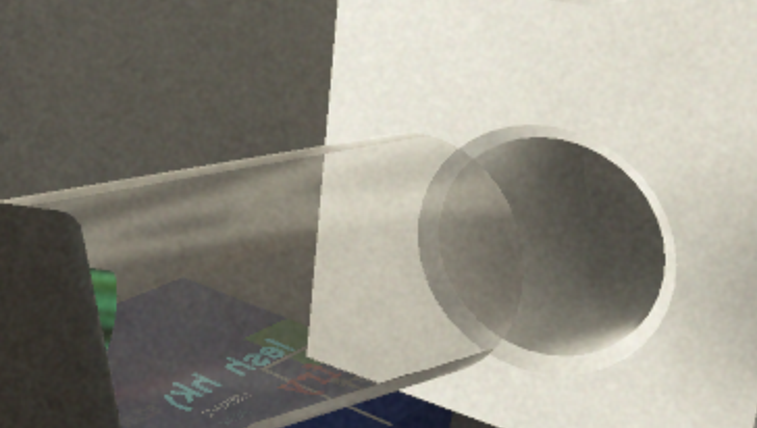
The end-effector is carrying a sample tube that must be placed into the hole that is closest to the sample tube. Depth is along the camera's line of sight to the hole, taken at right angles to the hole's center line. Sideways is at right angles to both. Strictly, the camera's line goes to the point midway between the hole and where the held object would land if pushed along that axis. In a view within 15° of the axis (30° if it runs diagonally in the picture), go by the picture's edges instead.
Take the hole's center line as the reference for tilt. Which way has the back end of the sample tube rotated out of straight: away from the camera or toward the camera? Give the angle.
Away from the camera, 6°
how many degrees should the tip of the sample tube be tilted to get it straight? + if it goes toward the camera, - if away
-6°
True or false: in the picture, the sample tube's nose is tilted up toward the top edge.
False
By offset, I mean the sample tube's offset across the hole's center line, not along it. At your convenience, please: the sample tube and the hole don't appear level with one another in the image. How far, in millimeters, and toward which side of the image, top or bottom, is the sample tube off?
Toward the top, 6.2 mm
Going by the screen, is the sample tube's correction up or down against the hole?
The correction is down on the screen.
